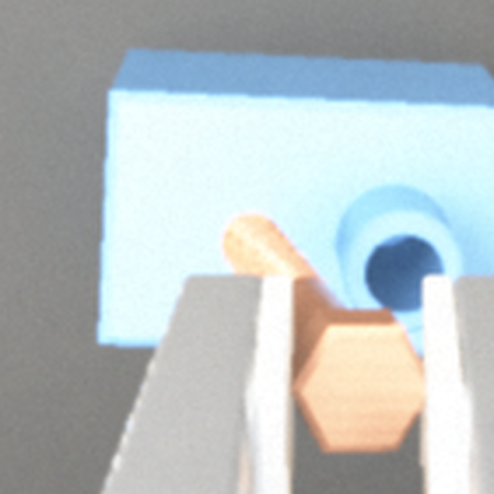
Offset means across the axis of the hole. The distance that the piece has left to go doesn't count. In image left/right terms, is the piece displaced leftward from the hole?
Yes
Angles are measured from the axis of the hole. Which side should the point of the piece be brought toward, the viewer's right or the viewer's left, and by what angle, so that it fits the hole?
The viewer's right, 10°
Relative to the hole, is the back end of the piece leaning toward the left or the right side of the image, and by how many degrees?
Toward the right side, 10 degrees
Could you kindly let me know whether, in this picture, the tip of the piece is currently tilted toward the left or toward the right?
The tip is tilted toward the left.
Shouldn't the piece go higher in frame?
No
